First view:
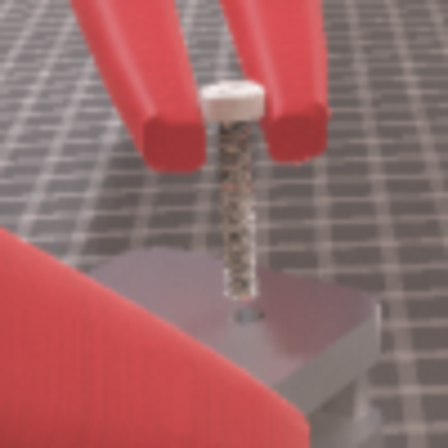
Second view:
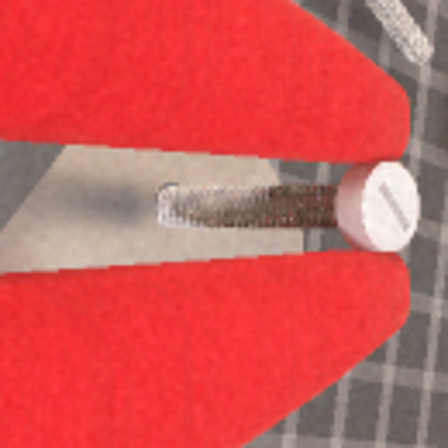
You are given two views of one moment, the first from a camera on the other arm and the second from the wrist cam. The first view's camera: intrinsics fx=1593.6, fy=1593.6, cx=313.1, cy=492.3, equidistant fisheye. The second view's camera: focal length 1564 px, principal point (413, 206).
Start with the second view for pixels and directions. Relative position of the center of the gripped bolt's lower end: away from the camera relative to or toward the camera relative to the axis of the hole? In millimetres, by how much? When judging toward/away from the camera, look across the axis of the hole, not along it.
Toward, 2.2 mm
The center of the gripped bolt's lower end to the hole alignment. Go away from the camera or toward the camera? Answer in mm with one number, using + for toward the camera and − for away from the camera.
-2.2
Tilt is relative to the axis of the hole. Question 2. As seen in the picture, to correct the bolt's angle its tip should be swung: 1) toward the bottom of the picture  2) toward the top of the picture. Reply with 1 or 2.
2
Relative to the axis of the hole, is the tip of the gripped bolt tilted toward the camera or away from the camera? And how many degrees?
Away, 4.5°
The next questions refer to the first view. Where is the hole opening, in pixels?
(246, 316)
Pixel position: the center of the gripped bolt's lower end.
(241, 294)
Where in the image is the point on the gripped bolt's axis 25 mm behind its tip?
(232, 99)
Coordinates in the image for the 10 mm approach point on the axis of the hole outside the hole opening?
(241, 241)
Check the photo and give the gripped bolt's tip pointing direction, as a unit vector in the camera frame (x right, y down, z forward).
[0.03, 0.89, 0.45]
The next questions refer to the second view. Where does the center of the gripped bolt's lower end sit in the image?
(170, 206)
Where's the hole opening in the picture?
(170, 204)
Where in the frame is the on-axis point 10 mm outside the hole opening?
(253, 207)
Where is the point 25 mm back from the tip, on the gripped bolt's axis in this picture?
(382, 206)
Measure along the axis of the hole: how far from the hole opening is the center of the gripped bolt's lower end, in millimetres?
2.0 mm
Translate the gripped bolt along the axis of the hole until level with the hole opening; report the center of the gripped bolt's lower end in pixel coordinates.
(154, 206)
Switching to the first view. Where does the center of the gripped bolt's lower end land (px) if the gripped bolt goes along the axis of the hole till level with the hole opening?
(242, 309)
